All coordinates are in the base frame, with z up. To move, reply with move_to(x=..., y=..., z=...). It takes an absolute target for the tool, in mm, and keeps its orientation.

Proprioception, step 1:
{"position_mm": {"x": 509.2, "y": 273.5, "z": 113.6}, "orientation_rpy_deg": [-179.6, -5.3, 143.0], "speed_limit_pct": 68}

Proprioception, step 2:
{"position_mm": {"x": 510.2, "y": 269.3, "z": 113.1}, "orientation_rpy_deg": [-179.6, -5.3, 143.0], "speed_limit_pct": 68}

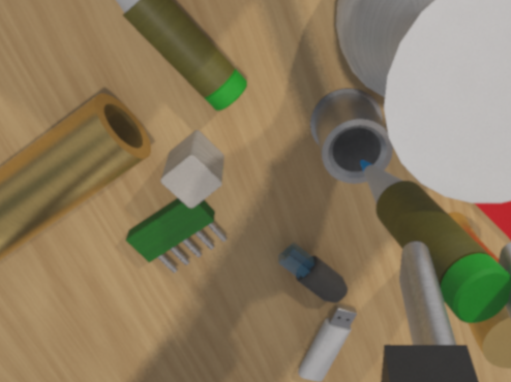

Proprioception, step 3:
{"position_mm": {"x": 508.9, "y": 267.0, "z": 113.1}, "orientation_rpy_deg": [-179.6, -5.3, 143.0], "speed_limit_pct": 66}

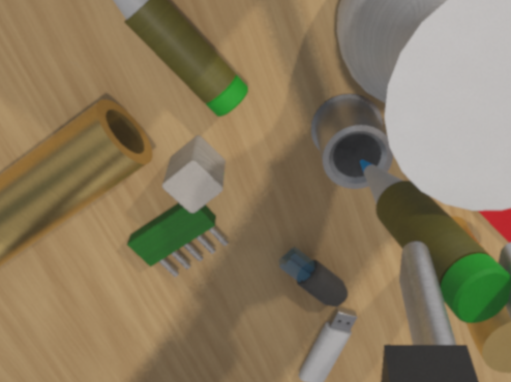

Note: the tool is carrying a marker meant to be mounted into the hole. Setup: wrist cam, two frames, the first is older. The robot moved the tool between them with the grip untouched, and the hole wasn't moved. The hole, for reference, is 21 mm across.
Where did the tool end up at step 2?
{"x": 510.2, "y": 269.3, "z": 113.1}
